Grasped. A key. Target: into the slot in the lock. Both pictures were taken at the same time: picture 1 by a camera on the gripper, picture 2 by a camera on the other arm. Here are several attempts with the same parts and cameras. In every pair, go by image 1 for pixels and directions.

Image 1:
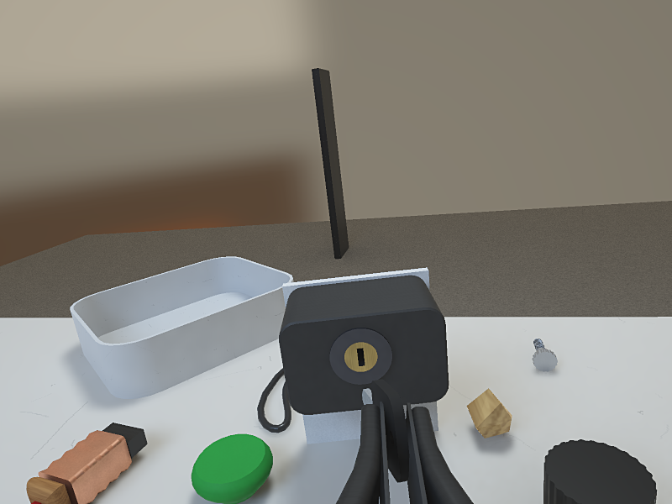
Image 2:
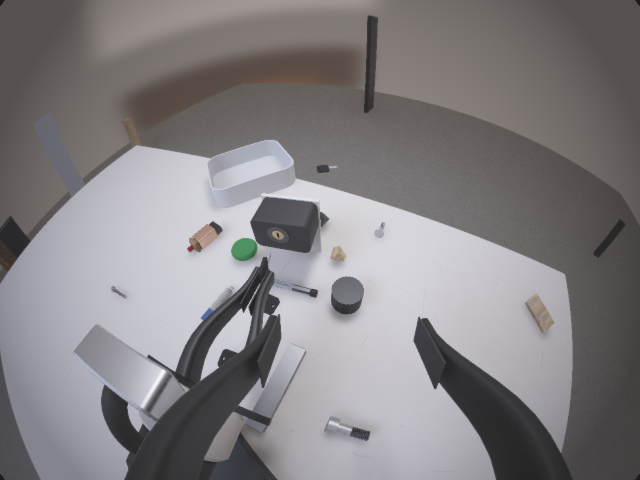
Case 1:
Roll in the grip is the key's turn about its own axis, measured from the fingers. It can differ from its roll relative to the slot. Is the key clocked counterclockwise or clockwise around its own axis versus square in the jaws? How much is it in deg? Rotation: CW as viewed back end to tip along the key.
counterclockwise, 8 degrees

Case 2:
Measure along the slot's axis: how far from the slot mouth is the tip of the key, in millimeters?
26 mm

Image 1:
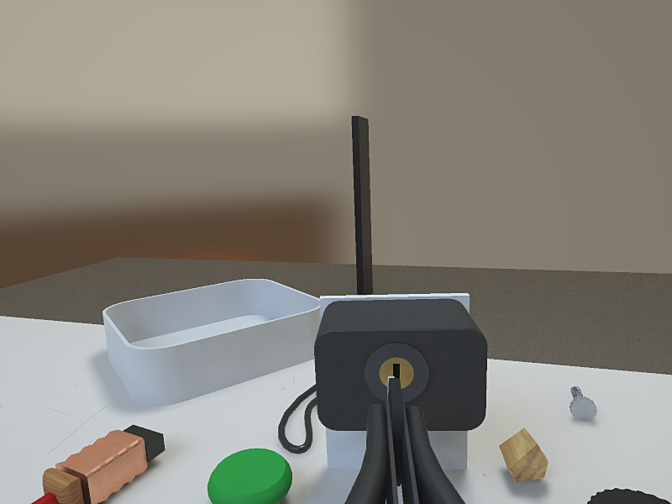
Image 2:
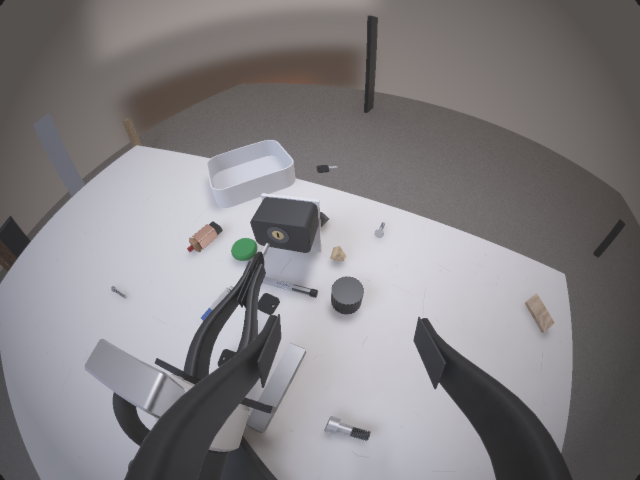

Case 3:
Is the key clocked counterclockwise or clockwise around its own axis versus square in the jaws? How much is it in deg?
0 degrees

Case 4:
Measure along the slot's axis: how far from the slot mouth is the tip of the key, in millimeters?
19 mm

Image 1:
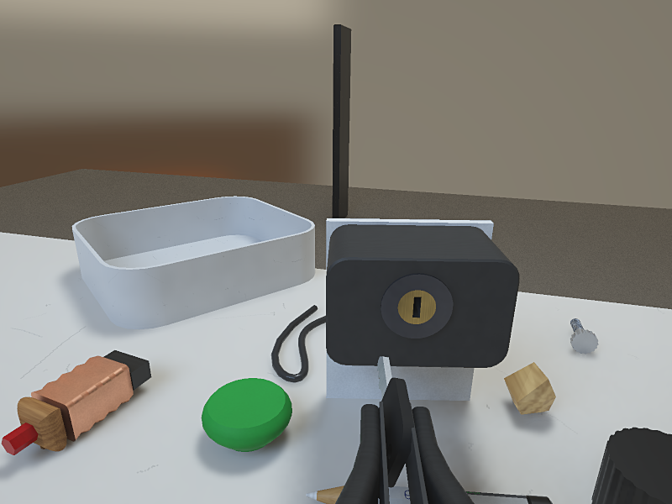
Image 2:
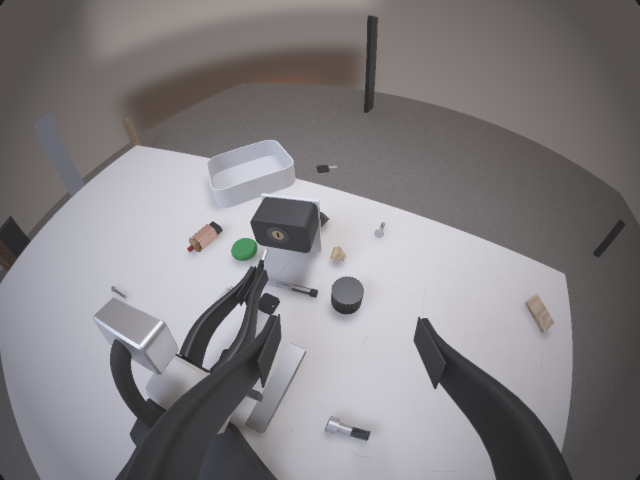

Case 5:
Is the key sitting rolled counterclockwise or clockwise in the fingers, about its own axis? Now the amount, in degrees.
clockwise, 14 degrees

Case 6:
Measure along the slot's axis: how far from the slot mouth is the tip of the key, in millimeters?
10 mm

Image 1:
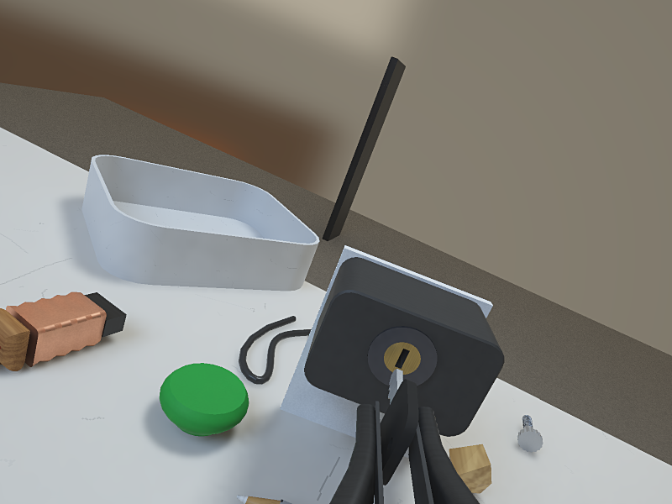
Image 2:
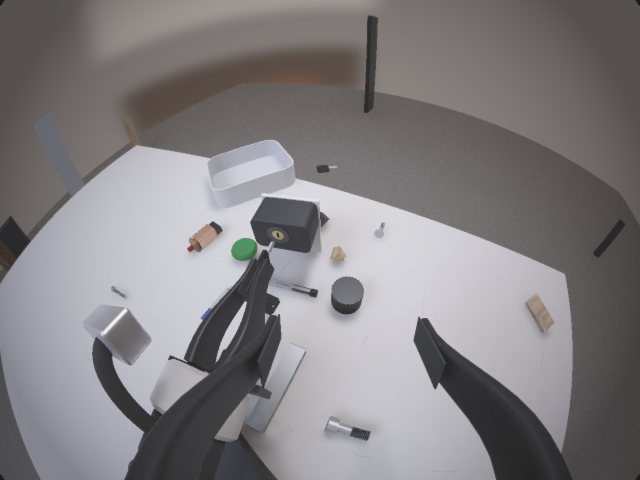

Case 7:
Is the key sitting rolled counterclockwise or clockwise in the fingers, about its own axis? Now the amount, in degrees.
clockwise, 21 degrees

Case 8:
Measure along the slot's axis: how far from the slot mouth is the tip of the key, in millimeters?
9 mm

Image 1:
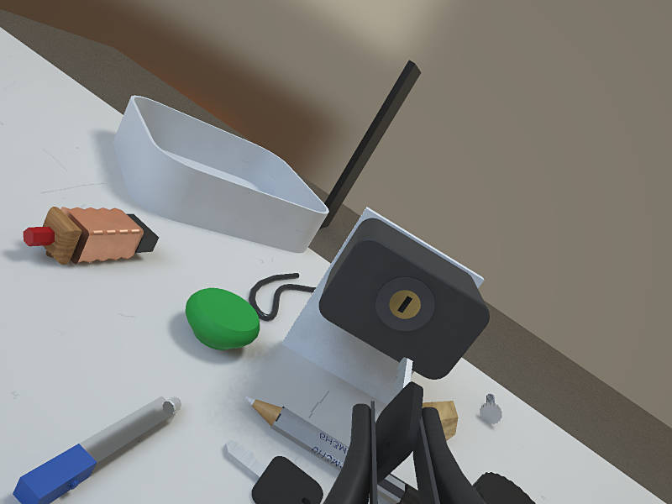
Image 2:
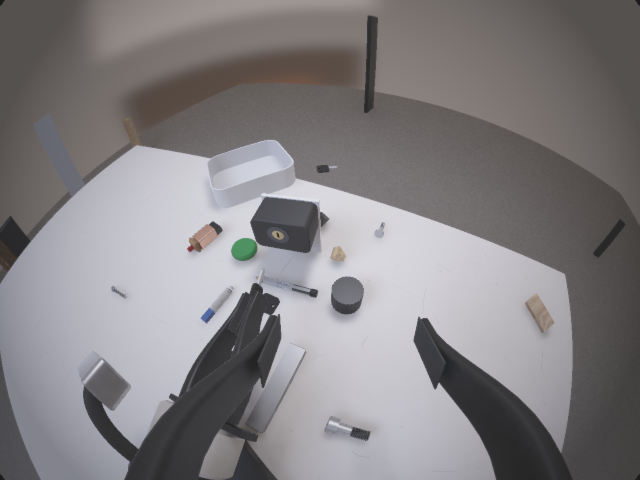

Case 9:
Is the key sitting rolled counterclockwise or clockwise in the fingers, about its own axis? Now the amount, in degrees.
clockwise, 28 degrees

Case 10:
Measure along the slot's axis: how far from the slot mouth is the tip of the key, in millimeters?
45 mm

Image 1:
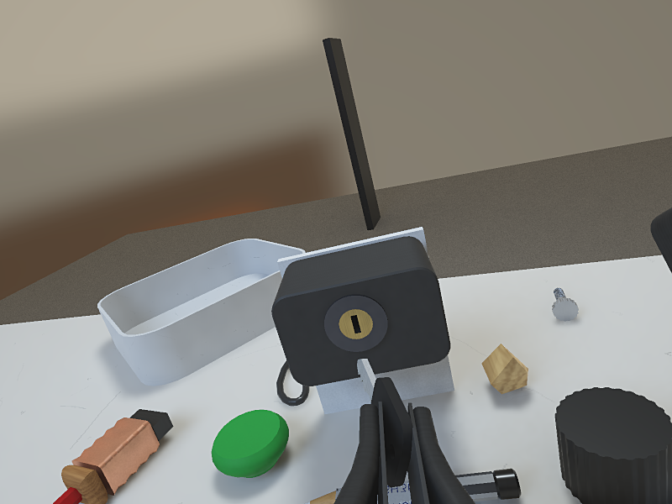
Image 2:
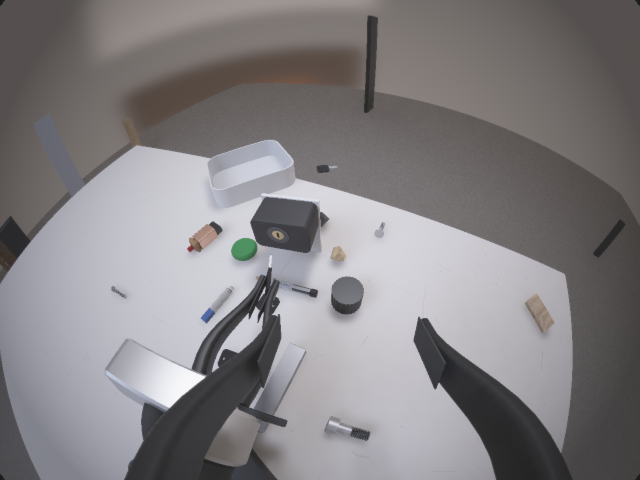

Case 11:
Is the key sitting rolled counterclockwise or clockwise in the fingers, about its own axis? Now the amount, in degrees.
clockwise, 7 degrees

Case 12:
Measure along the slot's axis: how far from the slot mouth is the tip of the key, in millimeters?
27 mm
